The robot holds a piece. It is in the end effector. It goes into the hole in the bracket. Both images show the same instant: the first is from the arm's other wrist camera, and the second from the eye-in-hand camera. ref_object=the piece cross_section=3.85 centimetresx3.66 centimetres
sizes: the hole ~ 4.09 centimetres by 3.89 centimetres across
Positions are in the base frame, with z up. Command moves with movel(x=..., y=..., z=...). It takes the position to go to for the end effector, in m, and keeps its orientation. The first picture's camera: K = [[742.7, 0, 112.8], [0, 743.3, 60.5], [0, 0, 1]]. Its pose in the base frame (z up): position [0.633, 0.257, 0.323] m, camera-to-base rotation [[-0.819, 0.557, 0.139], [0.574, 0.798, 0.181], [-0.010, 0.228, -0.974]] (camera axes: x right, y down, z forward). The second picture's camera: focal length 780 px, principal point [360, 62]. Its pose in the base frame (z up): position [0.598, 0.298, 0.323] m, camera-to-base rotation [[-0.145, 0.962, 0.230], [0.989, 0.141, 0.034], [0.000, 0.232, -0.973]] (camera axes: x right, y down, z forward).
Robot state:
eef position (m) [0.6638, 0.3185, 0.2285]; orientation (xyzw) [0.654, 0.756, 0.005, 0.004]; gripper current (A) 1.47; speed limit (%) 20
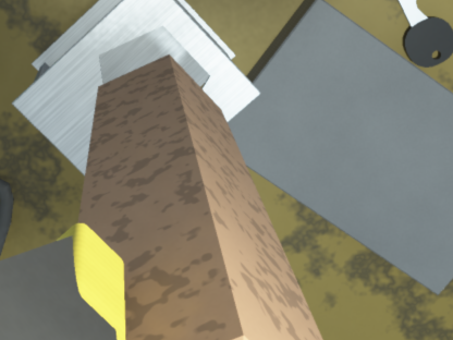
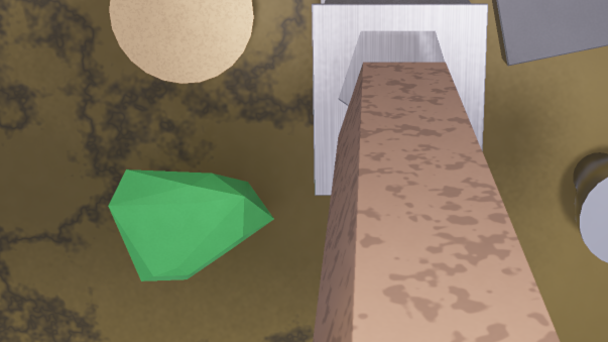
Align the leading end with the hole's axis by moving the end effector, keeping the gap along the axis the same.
movel(x=0.6636, y=0.3185, z=0.2285)
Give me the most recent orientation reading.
[0.654, 0.756, 0.005, 0.004]
